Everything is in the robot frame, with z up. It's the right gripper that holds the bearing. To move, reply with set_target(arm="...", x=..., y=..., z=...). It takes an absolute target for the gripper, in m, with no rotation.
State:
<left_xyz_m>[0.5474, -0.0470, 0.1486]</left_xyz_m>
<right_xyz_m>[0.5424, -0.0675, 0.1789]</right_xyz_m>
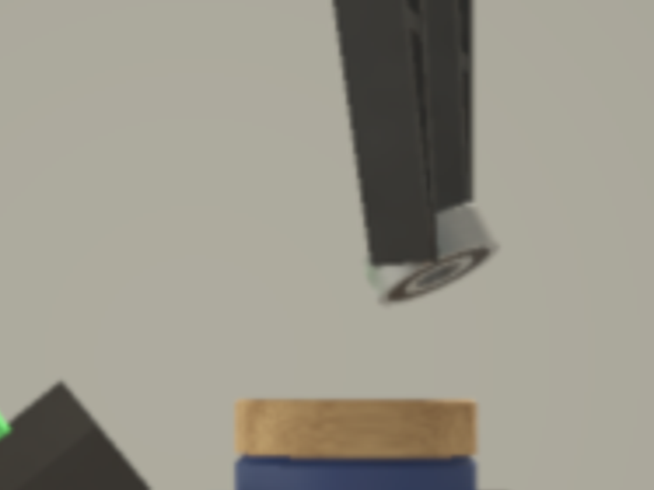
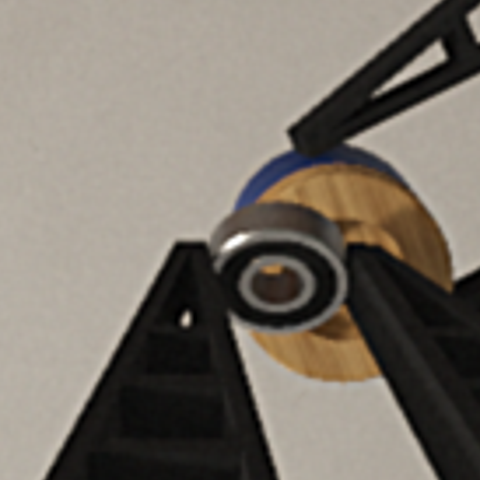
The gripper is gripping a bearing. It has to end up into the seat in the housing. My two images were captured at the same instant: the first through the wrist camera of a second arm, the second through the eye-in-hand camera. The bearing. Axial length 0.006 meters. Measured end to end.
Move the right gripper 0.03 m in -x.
set_target(arm="right", x=0.5124, y=-0.0675, z=0.1789)
